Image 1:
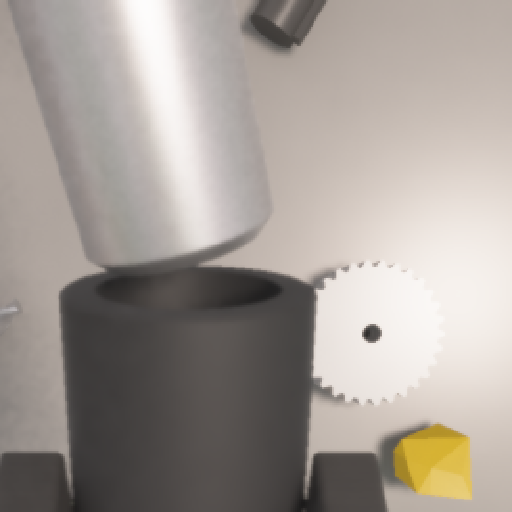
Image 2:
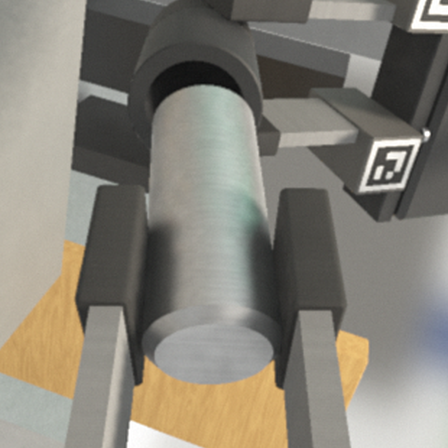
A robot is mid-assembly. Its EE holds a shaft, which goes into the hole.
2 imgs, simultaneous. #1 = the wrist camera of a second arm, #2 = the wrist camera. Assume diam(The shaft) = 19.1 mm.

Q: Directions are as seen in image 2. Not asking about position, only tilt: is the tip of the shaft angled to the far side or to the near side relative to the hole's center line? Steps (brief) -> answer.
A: If it were straight, the shaft would be seen about 25° from end-on
It's seen about 39° from end-on
Its rear end leans 39 - 25 = 14° to the far side, so its tip points to the near side
=> near side
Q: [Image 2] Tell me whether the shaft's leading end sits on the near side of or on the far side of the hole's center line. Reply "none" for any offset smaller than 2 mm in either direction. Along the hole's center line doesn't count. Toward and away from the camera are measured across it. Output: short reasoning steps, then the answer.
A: Image 2: tip at (203,121), hole at (195,108)
Image 1: tip at (183,247), hole at (188,287)
Let g be the gap along the axis, d the offset away from image 2's camera, and s the offset to the right in image 2
s ≈ 1.7 mm
In image 2 it looks 2.3 mm out along the axis: 0.4 g + 0.92 d - 0.02 s = 2.3
In image 1 it looks 3.9 mm out along the axis: 0.98 g - 0.02 d - 0.2 s = 3.9
Solving: g = 4.3 mm, d = 0.7 mm
=> none
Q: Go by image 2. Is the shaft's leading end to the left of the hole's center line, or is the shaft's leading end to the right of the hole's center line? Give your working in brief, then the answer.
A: Tip at (203,121), hole at (195,108)
Gap along the axis ≈ 4.4 mm
Pushed straight in, it lands at (203,112)
Its miss has a component of 8.8 px right
Scale that way ≈ 5.11 px/mm
Offset = 8.8 / 5.11 = 1.7 mm
=> right
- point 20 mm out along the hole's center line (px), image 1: (188,74)
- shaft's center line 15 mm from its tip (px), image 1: (143,86)
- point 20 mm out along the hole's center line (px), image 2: (191,156)
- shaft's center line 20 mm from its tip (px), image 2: (206,197)
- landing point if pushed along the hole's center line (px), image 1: (183,291)
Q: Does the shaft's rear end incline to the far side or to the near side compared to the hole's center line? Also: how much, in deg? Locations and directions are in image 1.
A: near side, 5 degrees
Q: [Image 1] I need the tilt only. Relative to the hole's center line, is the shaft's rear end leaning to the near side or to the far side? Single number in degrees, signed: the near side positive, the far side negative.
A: 5
